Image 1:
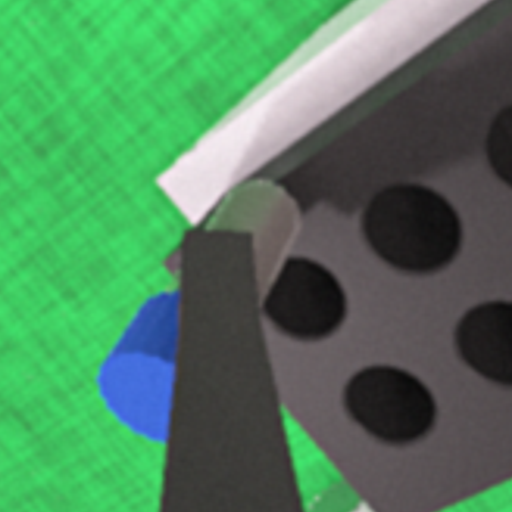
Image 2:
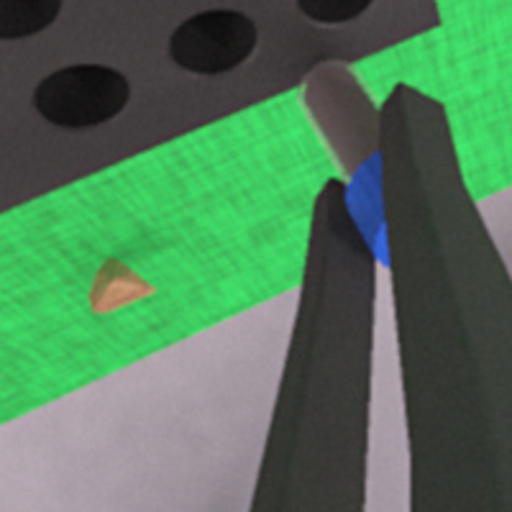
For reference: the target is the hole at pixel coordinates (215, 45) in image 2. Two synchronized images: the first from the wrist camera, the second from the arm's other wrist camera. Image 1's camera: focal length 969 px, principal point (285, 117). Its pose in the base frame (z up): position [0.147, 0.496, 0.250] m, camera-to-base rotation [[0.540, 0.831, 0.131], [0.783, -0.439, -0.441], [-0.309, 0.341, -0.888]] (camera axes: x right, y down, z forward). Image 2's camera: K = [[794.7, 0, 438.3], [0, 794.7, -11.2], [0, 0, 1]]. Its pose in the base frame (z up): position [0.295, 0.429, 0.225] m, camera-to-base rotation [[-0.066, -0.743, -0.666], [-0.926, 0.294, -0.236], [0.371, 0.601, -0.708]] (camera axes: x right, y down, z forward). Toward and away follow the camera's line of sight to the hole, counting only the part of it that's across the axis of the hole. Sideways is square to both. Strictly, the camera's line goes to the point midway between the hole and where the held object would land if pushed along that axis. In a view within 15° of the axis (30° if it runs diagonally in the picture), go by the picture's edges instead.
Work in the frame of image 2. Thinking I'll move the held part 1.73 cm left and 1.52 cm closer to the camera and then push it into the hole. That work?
Not yet. Tilt the held part's tail end 7 degrees left and 8 degrees farther from the camera, pivoting on its leading end. Then make that move, and push it straight in.
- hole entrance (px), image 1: (410, 230)
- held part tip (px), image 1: (265, 210)
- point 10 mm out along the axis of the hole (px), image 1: (397, 259)
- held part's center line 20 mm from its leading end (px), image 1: (218, 289)
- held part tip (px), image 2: (326, 85)
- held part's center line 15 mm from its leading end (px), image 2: (356, 130)
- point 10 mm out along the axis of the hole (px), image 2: (225, 82)
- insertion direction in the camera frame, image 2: [-0.37, -0.60, 0.71]
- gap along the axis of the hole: 0.46 cm
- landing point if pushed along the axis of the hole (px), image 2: (320, 69)
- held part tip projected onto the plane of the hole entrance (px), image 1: (274, 198)
